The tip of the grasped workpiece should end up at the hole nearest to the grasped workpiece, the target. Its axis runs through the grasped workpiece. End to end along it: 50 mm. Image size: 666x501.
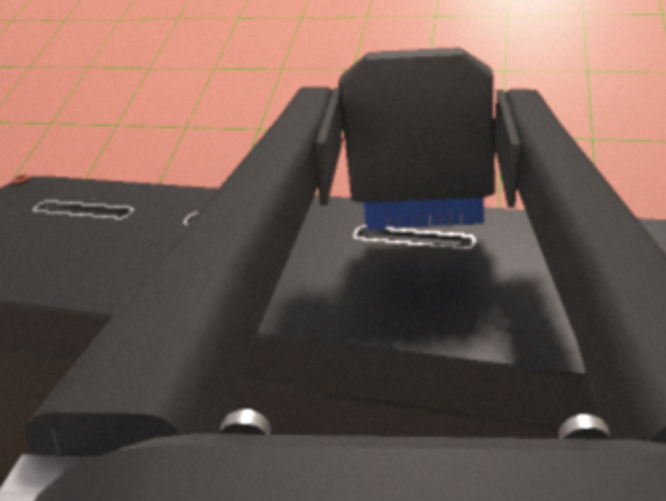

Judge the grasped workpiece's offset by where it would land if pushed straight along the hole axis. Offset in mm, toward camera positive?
1.6 mm

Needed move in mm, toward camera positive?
-1.6 mm

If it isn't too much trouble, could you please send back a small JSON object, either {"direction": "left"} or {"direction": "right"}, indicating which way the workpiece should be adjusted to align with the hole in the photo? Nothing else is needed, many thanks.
{"direction": "left"}

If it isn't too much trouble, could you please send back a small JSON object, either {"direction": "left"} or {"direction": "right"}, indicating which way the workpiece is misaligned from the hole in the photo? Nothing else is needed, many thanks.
{"direction": "right"}

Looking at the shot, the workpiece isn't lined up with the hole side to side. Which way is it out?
Right

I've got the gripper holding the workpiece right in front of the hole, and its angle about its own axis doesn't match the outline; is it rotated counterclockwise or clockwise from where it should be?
It's rotated 11° counterclockwise from where it should be.

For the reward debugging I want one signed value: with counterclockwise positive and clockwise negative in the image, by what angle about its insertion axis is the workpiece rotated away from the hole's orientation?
11°
